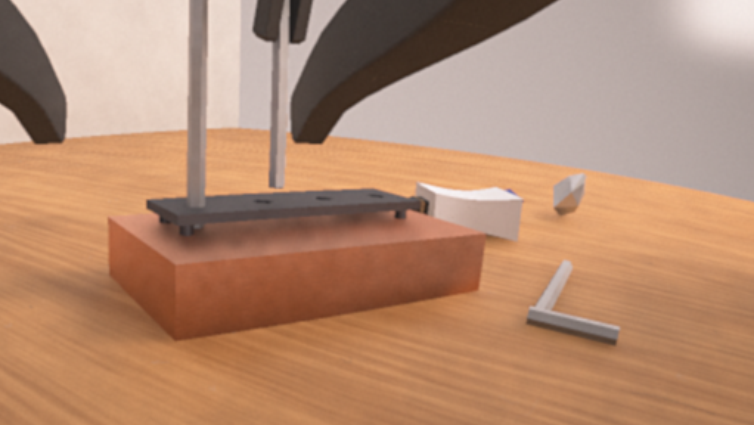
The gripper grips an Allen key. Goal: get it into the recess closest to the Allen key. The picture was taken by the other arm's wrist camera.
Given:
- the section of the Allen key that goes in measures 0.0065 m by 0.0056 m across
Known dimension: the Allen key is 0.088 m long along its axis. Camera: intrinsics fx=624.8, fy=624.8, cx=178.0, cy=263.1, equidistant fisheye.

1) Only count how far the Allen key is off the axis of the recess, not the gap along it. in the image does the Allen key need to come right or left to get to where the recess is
left
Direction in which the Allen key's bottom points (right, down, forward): [-0.01, 0.96, 0.28]
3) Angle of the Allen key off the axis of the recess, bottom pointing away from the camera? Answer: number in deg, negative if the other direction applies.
0
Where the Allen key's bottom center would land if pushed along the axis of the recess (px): (275, 200)
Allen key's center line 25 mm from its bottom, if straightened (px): (278, 119)
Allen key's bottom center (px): (276, 187)
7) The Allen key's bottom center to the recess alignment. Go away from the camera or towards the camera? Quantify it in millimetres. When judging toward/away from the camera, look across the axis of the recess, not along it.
Can't tell exactly from this view: probably between 4.0 mm towards and 9.0 mm away. I'd look again from closer, or from another side.
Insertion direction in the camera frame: [-0.01, 0.96, 0.28]
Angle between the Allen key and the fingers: 17°
